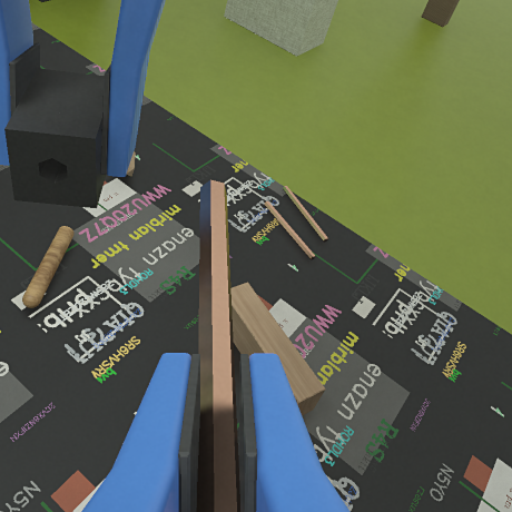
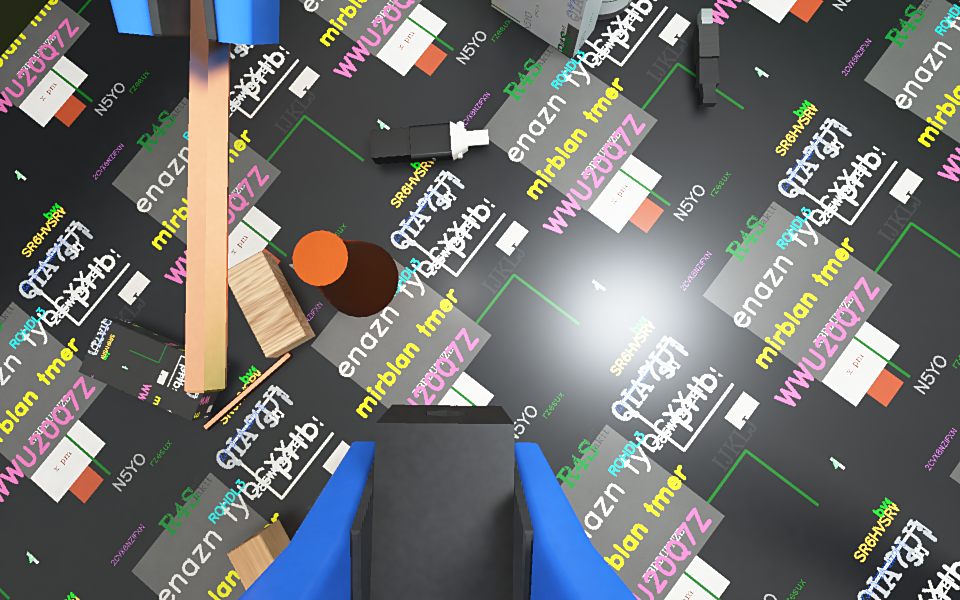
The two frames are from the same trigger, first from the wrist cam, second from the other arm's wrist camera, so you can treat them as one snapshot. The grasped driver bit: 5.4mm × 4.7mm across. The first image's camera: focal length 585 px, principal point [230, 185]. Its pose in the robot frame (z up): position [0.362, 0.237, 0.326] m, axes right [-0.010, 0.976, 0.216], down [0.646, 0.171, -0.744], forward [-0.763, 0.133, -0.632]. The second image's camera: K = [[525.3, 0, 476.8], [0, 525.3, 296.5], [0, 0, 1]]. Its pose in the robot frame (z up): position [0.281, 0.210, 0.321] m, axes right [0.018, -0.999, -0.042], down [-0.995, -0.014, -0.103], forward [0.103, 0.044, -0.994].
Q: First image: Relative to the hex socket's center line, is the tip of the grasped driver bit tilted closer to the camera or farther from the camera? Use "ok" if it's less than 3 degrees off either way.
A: ok
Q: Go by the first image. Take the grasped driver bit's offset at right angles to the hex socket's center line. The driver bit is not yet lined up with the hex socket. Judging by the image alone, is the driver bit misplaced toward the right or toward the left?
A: Toward the right
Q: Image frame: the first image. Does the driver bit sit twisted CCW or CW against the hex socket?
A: It sits twisted 18° CCW.
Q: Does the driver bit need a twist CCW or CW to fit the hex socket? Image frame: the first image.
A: It needs an 18° twist CW.
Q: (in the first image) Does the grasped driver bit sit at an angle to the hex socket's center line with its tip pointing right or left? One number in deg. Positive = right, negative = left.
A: -2
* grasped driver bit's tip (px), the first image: [213, 189]
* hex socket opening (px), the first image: [53, 170]
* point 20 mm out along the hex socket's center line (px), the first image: [24, 242]
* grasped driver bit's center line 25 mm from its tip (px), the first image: [215, 285]
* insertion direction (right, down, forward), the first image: [0.00, -0.63, 0.78]
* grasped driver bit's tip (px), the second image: [206, 390]
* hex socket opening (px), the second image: [446, 413]
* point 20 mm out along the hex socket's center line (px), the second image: [449, 269]
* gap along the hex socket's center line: 2.8 mm
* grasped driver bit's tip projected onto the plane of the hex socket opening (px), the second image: [205, 412]
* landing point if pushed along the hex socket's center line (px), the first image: [213, 180]
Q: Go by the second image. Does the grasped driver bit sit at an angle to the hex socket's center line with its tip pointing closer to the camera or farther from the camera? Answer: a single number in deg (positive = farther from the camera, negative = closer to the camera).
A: 0
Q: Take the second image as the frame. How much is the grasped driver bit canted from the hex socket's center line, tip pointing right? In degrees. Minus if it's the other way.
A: 2
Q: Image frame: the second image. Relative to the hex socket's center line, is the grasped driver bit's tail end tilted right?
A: no
